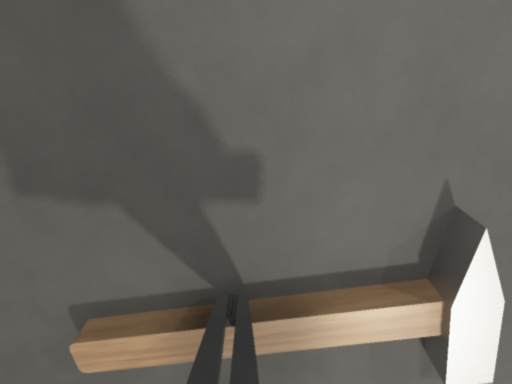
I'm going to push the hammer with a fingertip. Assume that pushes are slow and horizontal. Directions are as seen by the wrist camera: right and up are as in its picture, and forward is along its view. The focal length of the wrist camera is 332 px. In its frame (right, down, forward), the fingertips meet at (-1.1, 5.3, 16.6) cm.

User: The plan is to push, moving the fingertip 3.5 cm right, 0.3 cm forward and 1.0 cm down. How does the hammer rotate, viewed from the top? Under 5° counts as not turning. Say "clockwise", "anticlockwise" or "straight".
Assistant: anticlockwise
